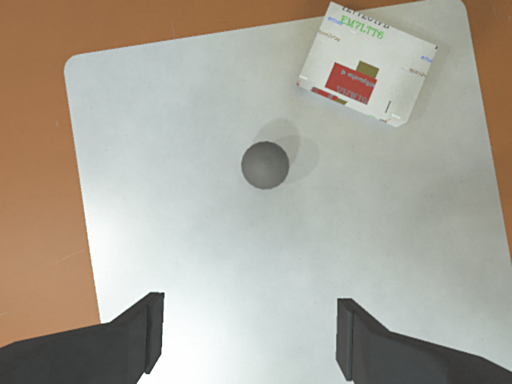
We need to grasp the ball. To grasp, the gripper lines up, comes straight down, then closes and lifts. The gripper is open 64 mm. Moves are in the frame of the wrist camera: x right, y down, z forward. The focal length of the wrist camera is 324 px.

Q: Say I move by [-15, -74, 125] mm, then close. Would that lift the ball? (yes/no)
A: no

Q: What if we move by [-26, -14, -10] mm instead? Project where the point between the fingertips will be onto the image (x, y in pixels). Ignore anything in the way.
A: [171, 297]

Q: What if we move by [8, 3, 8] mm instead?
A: [271, 325]

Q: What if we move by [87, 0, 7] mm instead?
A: [471, 318]
